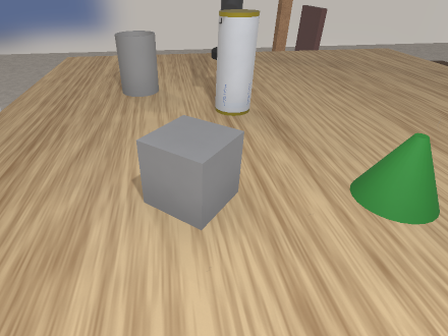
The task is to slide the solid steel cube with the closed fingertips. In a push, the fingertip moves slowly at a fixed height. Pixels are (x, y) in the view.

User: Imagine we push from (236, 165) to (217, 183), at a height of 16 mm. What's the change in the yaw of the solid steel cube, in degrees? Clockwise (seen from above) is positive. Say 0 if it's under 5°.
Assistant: 17
